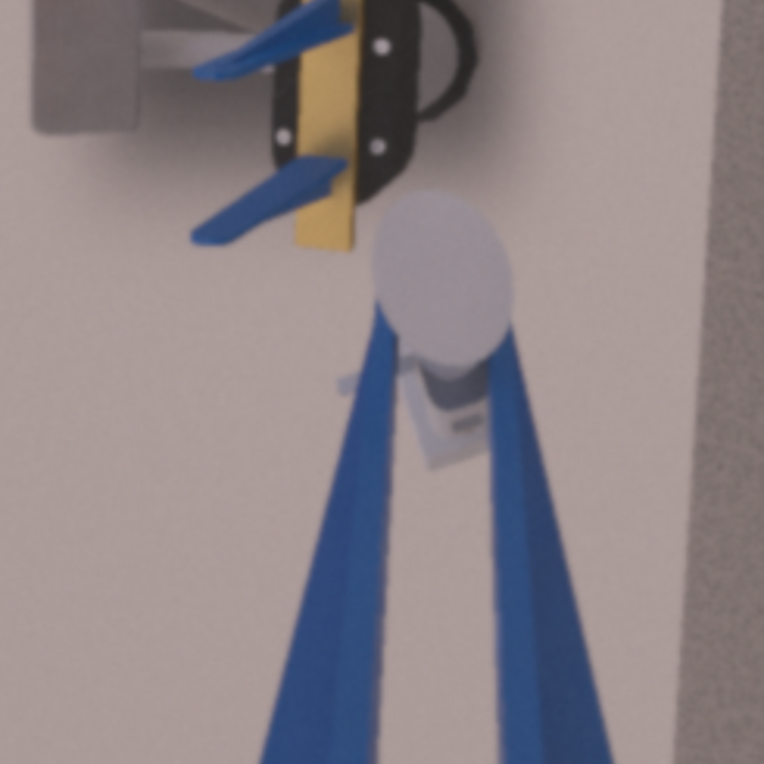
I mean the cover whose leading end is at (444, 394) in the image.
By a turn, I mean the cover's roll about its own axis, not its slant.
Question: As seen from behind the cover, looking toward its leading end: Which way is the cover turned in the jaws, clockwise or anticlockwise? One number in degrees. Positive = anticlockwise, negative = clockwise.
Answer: 19
